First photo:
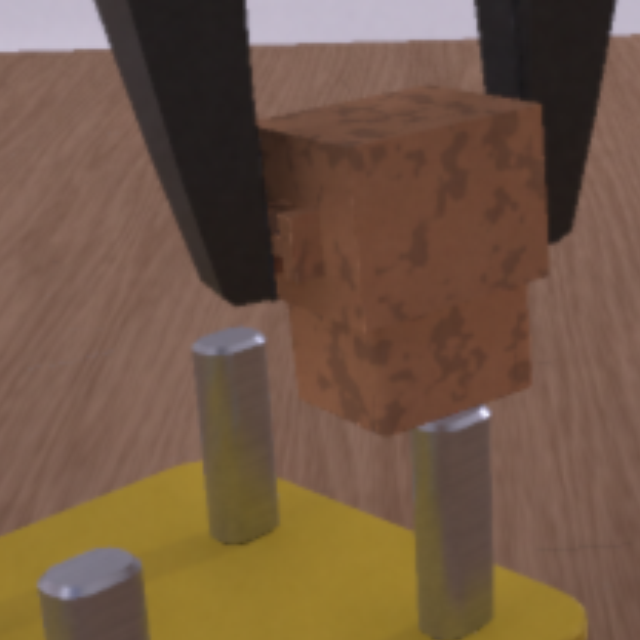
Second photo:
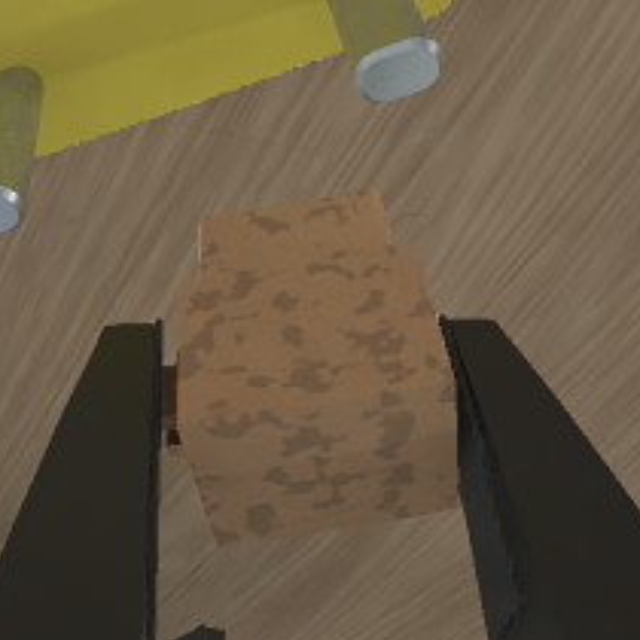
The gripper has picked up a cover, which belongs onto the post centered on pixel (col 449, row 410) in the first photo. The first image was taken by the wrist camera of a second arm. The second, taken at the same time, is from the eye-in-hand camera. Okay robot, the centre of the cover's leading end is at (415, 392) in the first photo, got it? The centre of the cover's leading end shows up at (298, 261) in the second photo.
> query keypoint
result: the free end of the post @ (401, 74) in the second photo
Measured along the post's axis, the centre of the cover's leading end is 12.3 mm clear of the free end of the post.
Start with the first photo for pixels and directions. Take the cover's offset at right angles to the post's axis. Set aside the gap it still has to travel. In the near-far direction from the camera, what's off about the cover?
It's too near the camera.

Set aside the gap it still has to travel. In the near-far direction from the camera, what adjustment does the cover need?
Move it farther from the camera.
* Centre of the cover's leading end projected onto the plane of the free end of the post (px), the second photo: (286, 201)

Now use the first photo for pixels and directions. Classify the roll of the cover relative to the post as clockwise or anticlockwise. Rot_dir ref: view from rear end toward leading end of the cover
Clockwise

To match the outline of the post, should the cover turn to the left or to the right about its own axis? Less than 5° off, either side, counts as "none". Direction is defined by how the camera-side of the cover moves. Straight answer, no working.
Right

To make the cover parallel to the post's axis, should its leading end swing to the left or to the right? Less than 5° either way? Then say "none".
none

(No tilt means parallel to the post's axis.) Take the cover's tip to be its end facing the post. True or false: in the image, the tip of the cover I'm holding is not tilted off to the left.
True
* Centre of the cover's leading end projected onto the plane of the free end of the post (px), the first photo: (419, 483)
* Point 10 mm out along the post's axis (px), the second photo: (419, 118)
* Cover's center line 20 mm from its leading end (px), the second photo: (314, 375)

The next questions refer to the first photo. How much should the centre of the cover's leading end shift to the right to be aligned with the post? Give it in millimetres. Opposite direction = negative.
4.3

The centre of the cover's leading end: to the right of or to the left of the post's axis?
Left

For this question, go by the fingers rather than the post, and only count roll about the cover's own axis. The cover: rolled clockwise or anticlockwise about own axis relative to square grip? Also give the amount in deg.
12° anticlockwise
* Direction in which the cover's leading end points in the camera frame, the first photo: [0.07, 0.92, 0.38]
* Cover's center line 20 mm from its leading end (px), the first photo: (401, 232)
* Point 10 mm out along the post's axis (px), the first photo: (447, 341)

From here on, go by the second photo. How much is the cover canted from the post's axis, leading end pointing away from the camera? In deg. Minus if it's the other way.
2

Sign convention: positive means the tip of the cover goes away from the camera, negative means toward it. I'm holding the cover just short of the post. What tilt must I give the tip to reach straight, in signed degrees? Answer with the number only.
-2
